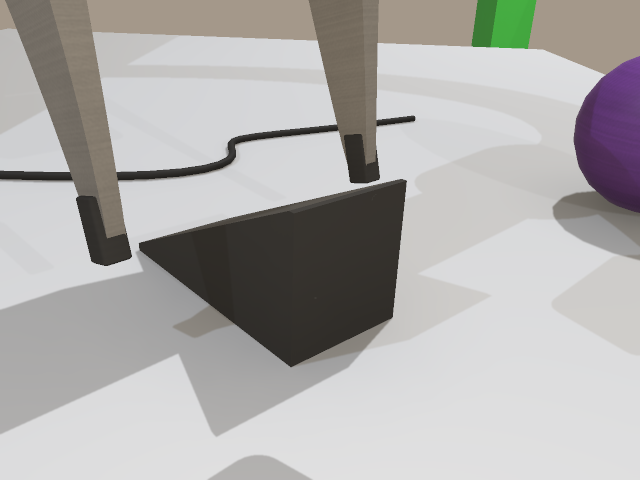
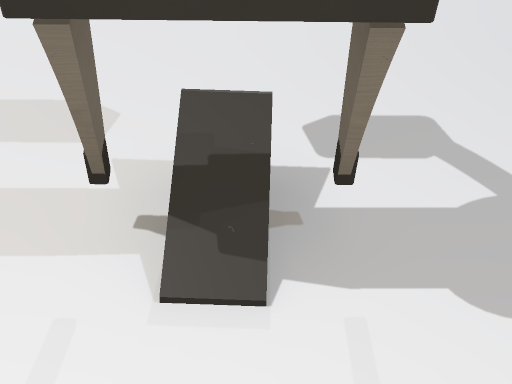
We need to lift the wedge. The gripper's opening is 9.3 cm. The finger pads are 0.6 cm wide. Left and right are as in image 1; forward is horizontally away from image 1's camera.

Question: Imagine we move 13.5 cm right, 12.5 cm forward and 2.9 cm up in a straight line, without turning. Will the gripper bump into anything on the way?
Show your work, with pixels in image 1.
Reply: Path of the gripper's tip: [260, 214] to [557, 71]
Height above the table: 2.6 cm to 5.5 cm
Nothing is in the way.
Answer: No.
